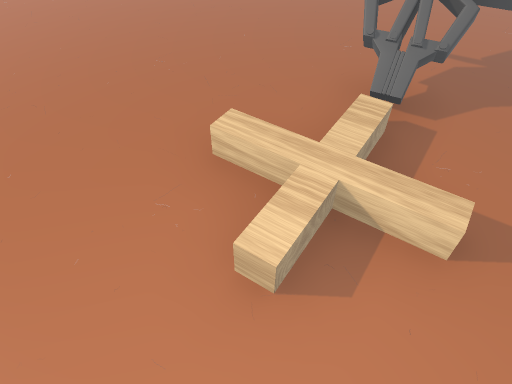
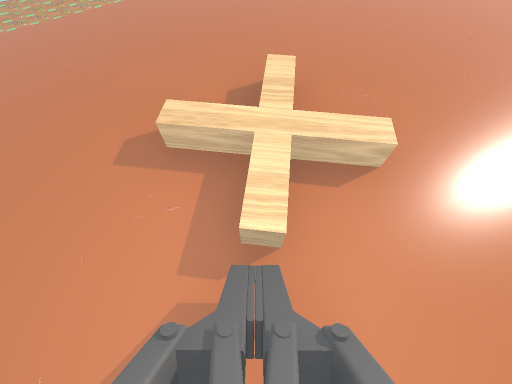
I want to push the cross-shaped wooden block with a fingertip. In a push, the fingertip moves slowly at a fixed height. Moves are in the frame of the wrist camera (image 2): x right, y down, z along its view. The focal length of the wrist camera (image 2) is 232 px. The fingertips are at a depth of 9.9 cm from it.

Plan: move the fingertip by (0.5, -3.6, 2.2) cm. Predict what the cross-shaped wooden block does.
It slides along with almost no turn.

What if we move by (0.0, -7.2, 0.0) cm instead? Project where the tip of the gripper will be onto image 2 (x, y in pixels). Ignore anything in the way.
(255, 111)

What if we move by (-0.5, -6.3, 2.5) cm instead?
(245, 145)
